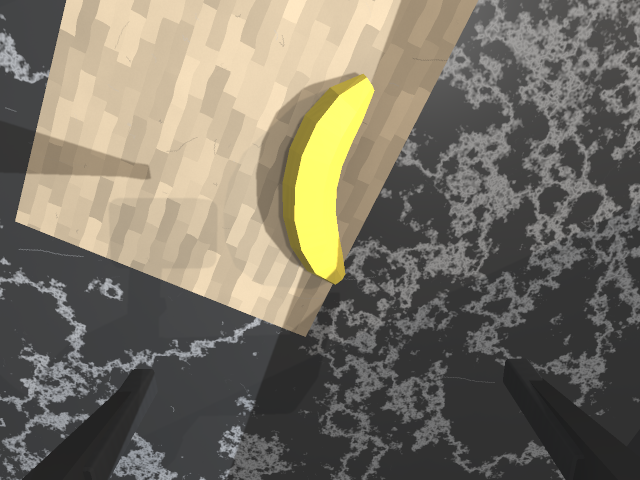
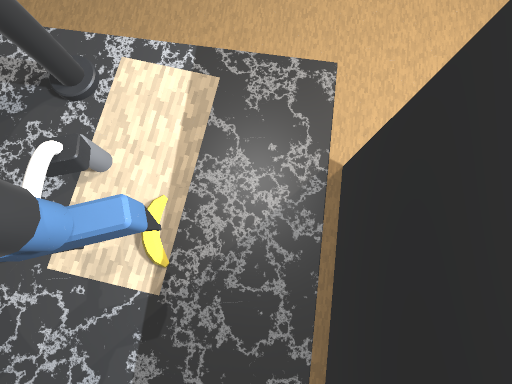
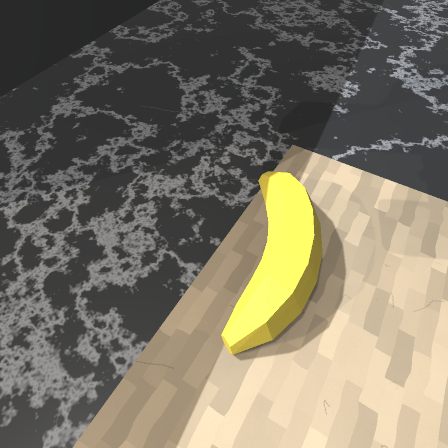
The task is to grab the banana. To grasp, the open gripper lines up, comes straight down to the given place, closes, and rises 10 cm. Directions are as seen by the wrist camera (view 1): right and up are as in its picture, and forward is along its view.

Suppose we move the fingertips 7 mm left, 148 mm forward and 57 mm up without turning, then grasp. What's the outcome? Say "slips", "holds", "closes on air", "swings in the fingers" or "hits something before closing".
holds
